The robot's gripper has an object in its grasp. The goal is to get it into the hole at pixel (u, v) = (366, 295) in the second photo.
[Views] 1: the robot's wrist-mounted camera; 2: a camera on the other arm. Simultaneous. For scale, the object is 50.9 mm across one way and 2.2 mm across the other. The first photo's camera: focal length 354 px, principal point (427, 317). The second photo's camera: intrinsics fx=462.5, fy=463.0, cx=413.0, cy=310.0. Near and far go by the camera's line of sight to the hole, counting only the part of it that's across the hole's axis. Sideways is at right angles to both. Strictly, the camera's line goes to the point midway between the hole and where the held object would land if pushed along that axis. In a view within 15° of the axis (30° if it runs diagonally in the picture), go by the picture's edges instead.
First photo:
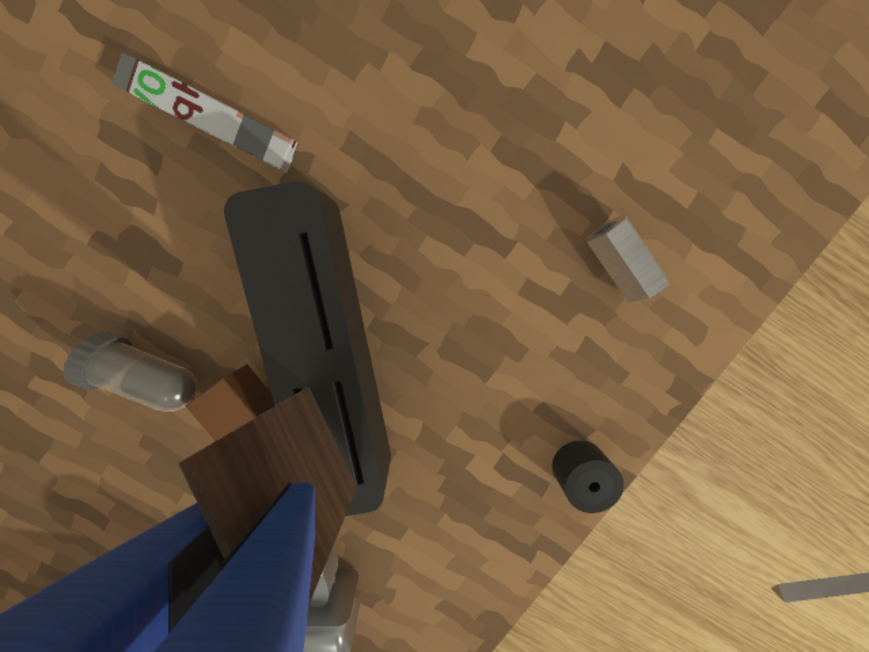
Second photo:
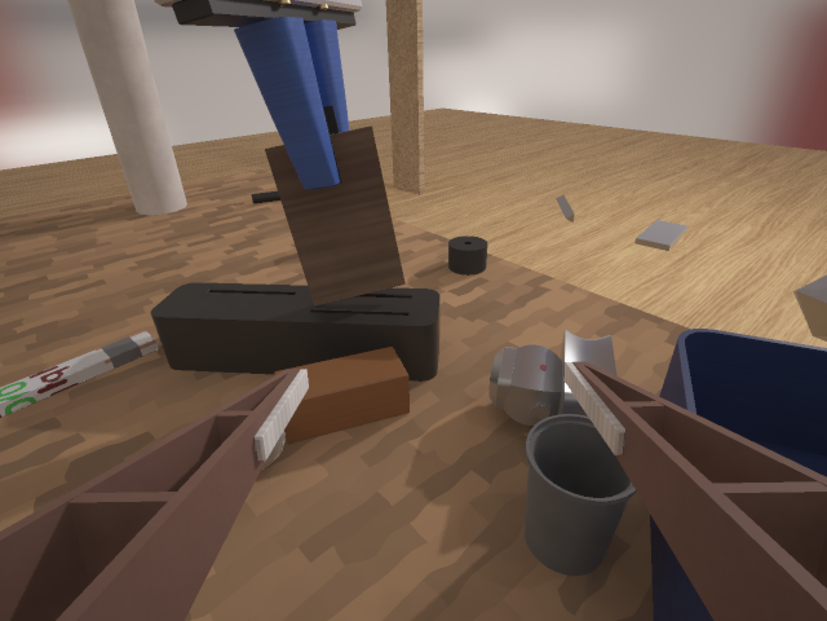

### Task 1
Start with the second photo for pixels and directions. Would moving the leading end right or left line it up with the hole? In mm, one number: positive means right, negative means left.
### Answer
3

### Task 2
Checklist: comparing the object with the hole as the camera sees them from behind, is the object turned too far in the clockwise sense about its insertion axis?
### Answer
No

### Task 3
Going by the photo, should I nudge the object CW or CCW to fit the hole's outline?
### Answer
Nudge it 16° CW.

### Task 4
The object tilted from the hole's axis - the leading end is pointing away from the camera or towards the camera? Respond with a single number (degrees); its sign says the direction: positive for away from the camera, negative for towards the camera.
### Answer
-4

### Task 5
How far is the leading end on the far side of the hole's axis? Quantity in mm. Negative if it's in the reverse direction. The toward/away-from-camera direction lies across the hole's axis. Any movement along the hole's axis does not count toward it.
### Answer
-6

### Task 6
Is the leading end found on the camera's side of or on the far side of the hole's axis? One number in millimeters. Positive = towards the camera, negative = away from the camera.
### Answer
6

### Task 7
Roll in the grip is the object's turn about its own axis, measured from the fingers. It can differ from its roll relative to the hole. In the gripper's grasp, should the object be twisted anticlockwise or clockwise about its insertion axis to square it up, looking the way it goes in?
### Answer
Clockwise

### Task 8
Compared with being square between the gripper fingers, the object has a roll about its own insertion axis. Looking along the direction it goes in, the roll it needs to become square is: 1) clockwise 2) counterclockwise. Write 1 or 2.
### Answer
1
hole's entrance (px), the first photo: (348, 434)
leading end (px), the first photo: (331, 437)
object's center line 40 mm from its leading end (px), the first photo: (299, 477)
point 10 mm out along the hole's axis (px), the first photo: (343, 445)
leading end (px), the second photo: (360, 294)
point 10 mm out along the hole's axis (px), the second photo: (364, 279)
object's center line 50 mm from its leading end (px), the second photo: (336, 205)
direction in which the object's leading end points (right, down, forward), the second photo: [0.18, 0.87, 0.45]
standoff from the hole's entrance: 4 mm
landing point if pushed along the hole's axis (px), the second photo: (360, 301)
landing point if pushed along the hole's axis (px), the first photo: (333, 433)

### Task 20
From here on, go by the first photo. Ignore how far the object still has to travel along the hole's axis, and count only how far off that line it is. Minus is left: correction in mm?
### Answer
7 mm
